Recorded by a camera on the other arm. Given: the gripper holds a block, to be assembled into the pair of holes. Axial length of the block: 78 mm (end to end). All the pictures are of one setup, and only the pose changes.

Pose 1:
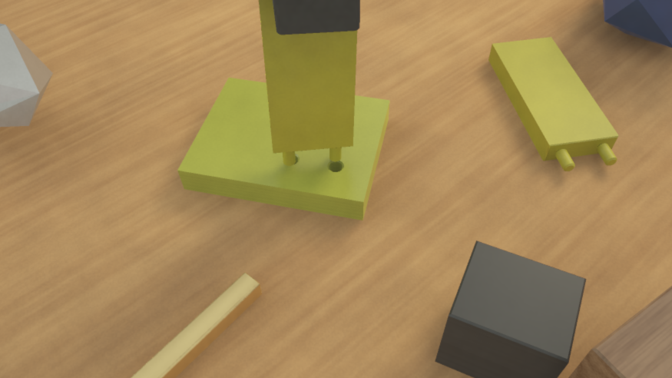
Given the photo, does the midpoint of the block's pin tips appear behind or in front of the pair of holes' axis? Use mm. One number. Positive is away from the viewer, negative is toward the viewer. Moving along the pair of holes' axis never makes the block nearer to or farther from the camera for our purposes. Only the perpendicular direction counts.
0.0
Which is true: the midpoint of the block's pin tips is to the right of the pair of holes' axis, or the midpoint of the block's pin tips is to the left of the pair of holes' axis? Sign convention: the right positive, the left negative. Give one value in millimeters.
-0.3
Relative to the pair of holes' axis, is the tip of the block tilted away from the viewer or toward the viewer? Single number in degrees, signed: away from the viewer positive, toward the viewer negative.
-6
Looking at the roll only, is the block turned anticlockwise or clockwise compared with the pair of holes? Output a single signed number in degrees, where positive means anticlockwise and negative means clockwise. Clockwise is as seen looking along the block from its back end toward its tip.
+22
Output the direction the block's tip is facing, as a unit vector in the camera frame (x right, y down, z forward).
[-0.01, 0.71, 0.70]

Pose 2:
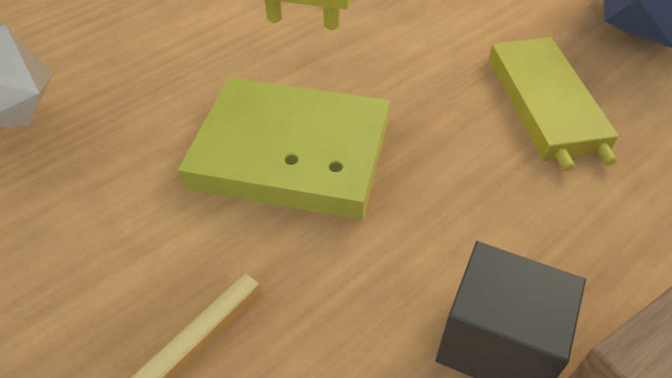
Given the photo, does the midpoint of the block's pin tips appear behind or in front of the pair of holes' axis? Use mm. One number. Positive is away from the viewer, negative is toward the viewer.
0.0
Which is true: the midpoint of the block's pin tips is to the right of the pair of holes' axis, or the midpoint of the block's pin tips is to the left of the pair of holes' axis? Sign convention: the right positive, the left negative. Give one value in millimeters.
0.0
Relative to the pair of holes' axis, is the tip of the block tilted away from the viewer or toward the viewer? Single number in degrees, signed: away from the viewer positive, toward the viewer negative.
0
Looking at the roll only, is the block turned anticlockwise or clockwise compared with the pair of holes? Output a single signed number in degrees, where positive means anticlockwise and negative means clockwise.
0
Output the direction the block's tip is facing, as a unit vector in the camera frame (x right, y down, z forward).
[0.01, 0.63, 0.77]
